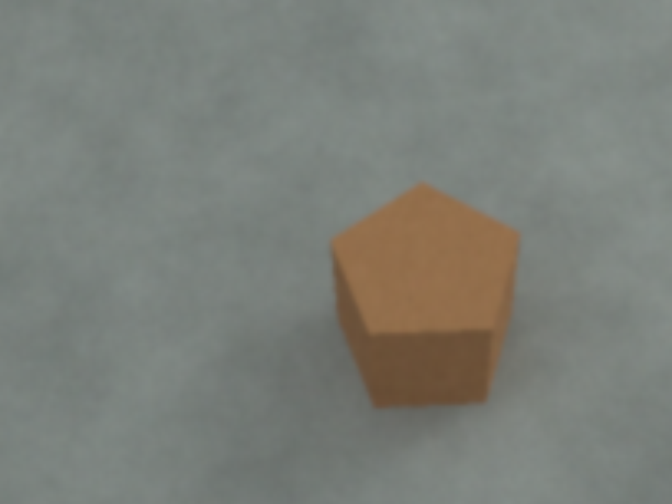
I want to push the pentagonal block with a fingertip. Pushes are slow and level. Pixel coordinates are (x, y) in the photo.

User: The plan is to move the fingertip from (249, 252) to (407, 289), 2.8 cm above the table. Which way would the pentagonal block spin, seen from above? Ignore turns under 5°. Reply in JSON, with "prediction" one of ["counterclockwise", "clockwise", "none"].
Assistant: {"prediction": "none"}
